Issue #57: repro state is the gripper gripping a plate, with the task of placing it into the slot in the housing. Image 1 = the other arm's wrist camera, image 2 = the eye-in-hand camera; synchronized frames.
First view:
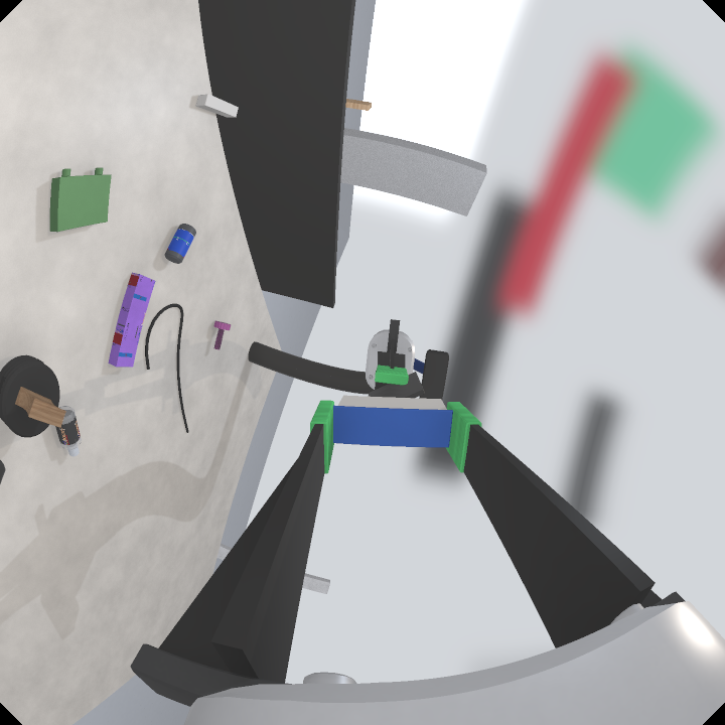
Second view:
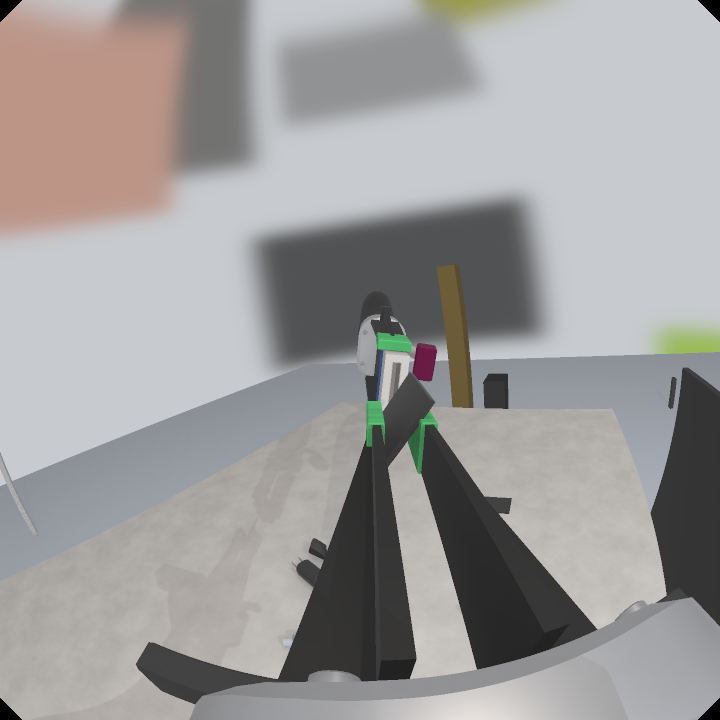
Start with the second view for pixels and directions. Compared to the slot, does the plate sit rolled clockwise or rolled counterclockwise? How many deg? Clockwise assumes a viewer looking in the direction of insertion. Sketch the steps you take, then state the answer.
Across its leading end, its midline runs from (374,428) to (411,372)
Matched to the slot, that would run from (388,432) to (396,367)
So it's rolled about 27° clockwise
So: Clockwise, 27 degrees

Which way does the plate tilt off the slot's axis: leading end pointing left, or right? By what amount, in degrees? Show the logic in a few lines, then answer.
Leading end at (392,401)
50 mm back along its center line: (403,435)
If it were straight, that would be at (403,435)
The difference has a component of 0.0 px right
At about 2.47 px/mm, that's 0.0 / 2.47 = 0.0 mm
Its rear end leans asin(0.0 / 50) = 0° that way
So: 0 degrees

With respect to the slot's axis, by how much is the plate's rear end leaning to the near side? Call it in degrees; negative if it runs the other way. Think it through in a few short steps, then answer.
Leading end at (392,401)
50 mm back along its center line: (403,435)
If it were straight, that would be at (403,435)
The difference has a component of 0.0 px to the near side
At about 2.23 px/mm, that's 0.0 / 2.23 = 0.0 mm
Its rear end leans asin(0.0 / 50) = 0° that way
So: 0

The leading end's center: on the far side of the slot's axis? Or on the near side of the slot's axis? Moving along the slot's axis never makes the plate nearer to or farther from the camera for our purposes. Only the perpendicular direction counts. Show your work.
Leading end at (392,401), slot at (393,395)
Gap along the axis ≈ 17.8 mm
Pushed straight in, it lands at (390,393)
Its miss has a component of 3.0 px to the near side
Scale that way ≈ 1.55 px/mm
Offset = 3.0 / 1.55 = 1.9 mm
So: Near side

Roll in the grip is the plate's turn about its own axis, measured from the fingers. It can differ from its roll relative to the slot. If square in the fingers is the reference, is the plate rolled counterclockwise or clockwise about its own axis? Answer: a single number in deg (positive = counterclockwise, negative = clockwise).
-32
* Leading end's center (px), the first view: (393,405)
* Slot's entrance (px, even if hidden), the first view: (391,411)
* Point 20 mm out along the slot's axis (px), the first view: (391,400)
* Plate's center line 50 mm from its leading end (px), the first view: (393,385)
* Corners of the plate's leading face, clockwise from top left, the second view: (409,371), (413,374), (376,429), (371,427)
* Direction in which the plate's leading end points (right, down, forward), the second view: [0.02, -0.15, 0.99]
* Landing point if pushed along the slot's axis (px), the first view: (393,415)
